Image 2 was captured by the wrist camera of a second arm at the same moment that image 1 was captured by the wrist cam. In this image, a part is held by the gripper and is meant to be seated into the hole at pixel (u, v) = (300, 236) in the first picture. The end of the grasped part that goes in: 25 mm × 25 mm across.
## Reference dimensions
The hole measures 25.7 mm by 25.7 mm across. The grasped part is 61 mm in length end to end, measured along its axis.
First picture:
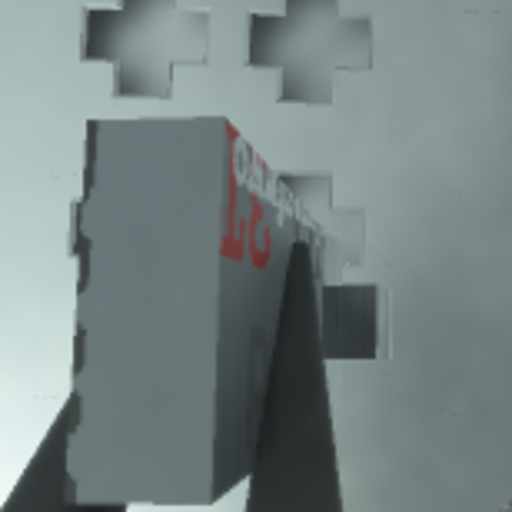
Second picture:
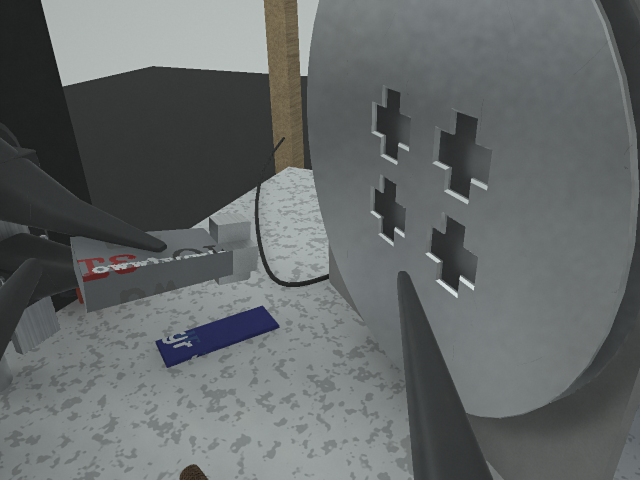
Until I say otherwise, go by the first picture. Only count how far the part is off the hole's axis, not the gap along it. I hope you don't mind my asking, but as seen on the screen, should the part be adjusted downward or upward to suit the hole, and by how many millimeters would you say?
Upward, 14.6 mm
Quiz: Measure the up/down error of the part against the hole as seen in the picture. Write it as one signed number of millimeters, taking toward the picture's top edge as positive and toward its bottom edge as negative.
-14.6 mm
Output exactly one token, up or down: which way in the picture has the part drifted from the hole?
down
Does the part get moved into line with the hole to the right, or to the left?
left
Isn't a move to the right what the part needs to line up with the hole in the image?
No
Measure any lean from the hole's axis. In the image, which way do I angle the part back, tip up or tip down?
Tip up
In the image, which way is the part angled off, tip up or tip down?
Tip down
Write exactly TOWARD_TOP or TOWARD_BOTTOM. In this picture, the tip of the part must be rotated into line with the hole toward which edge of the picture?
TOWARD_TOP
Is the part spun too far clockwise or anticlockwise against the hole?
anticlockwise
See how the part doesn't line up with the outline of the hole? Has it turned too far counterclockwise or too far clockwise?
counterclockwise
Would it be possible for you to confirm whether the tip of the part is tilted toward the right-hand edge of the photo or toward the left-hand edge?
It is tilted toward the right-hand edge.
